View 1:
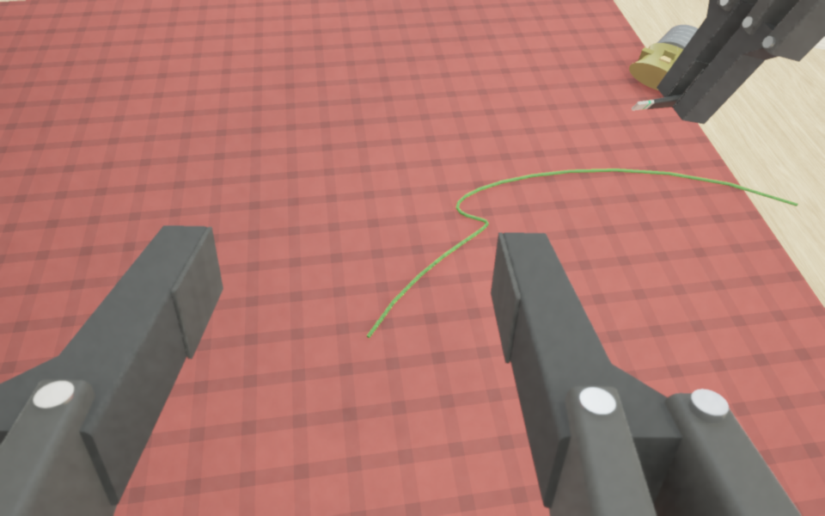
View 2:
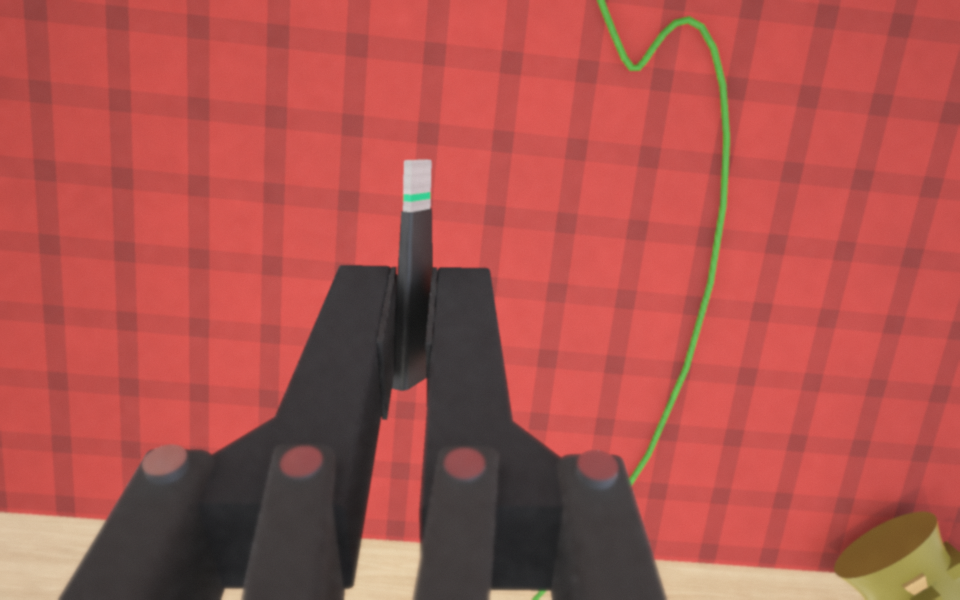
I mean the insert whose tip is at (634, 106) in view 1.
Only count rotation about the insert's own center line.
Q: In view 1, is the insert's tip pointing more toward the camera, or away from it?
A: Toward
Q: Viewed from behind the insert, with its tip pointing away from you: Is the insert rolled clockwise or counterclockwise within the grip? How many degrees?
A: Counterclockwise, 26 degrees
